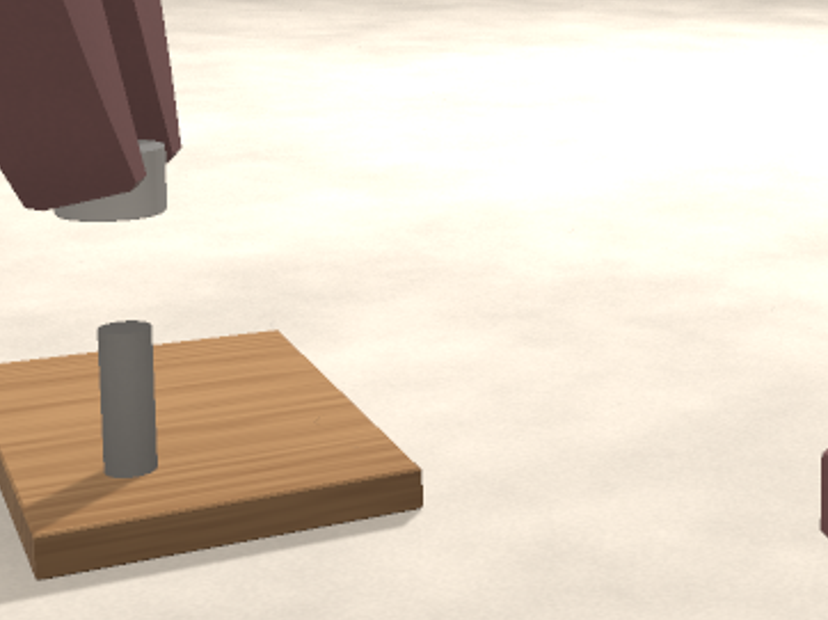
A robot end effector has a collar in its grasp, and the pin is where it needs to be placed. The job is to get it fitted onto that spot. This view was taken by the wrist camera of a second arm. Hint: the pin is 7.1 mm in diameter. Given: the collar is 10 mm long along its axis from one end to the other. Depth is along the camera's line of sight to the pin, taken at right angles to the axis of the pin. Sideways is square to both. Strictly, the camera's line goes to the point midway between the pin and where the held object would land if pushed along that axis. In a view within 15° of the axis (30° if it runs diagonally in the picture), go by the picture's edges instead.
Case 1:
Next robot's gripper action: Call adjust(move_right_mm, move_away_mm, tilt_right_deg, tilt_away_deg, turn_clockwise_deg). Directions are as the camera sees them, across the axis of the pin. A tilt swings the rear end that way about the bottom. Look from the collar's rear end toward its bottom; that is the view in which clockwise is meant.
adjust(1.1, -4.3, 0, -1, 0)
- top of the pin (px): [124, 327]
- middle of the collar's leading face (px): [111, 212]
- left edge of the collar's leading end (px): [53, 214]
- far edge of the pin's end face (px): [124, 320]
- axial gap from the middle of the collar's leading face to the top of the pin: 16.2 mm
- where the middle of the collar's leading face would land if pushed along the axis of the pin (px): [116, 320]
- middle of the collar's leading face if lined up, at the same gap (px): [119, 218]
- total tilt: 1°
